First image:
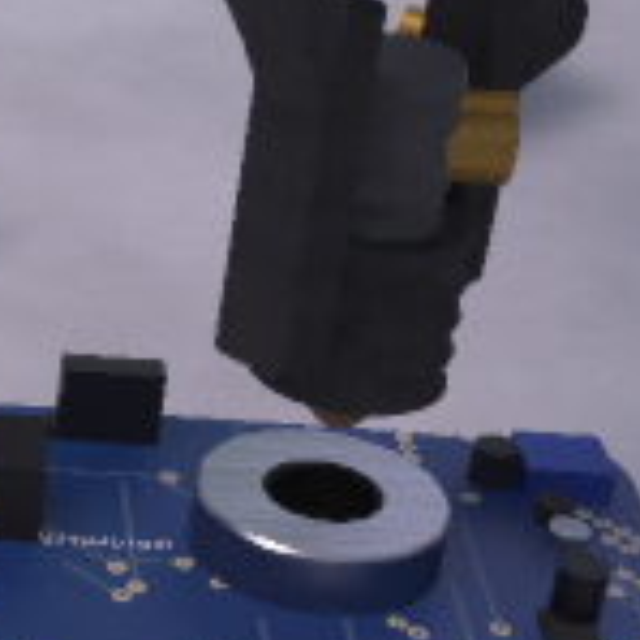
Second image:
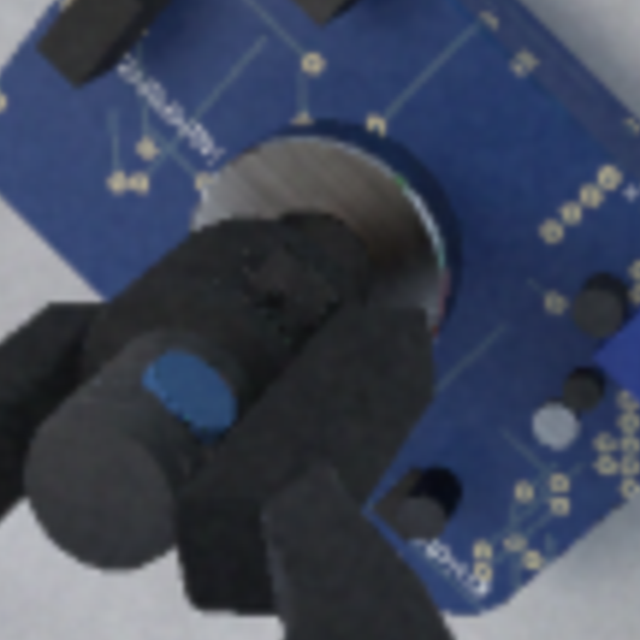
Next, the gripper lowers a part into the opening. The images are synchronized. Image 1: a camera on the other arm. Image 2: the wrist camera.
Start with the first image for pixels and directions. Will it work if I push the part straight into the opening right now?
Yes. It's lined up and straight, so push it straight in.
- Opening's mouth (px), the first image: [323, 490]
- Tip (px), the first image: [336, 417]
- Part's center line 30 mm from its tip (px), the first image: [390, 120]
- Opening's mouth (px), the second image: [311, 272]
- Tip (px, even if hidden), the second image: [280, 304]
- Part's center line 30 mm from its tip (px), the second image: [134, 458]
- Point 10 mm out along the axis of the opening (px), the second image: [272, 313]
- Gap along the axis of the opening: 8 mm
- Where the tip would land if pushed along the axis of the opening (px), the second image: [311, 273]
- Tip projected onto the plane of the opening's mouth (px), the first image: [323, 490]
